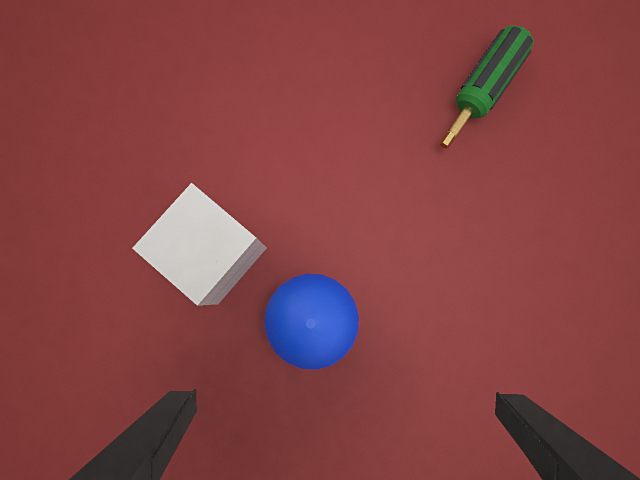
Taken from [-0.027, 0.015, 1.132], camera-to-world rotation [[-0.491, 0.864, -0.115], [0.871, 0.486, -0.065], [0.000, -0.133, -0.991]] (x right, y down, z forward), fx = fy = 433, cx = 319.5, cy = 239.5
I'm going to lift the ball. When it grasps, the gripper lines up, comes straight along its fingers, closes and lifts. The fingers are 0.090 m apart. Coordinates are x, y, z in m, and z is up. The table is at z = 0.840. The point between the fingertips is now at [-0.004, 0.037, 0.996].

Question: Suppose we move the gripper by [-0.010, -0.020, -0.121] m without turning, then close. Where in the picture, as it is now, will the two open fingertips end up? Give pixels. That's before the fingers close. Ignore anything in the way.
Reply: [235, 319] and [389, 321]

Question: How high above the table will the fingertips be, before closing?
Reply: 0.035 m

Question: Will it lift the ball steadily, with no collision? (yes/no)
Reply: yes
